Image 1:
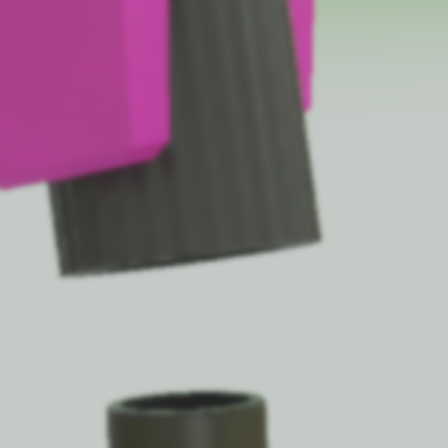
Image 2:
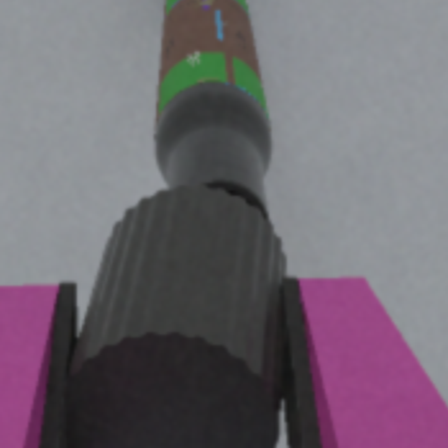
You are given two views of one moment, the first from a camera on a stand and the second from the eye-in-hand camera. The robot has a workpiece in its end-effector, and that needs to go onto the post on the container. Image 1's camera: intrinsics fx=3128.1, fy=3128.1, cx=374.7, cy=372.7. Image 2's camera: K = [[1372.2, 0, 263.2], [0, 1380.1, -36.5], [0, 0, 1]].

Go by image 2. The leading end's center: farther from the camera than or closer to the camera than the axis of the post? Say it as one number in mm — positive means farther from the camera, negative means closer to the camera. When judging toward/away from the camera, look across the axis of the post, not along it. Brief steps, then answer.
Image 2: leading end at (195, 267), post at (218, 230)
Image 1: leading end at (191, 260), post at (186, 401)
Let g be the gap along the axis, d the offset away from image 2's camera, and s the offset to the right in image 2
s ≈ -2.4 mm
In image 2 it looks 3.4 mm out along the axis: 0.37 g + 0.93 d + 0.02 s = 3.4
In image 1 it looks 9.5 mm out along the axis: 0.99 g + 0.05 d - 0.13 s = 9.5
Solving: g = 9.3 mm, d = 0.0 mm
Answer: 0.0
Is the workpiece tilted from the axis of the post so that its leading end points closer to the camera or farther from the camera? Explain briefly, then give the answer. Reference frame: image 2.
If it were straight, the workpiece would be seen about 23° from end-on
It's seen about 32° from end-on
Its back end leans 32 - 23 = 9° farther from the camera, so its leading end points closer to the camera
Answer: closer
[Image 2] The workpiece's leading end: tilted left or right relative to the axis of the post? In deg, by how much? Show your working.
Leading end at (195, 267)
20 mm back along its center line: (173, 396)
If it were straight, that would be at (196, 366)
The difference has a component of 23.8 px left
At about 12.08 px/mm, that's 23.8 / 12.08 = 2.0 mm
Its back end leans asin(2.0 / 20) = 6° that way, so its leading end points right
Answer: 6° right
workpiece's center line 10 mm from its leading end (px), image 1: (170, 113)
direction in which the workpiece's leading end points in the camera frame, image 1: [0.14, 0.99, 0.00]
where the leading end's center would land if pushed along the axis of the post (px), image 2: (194, 231)
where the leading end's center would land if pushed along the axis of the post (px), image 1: (197, 395)
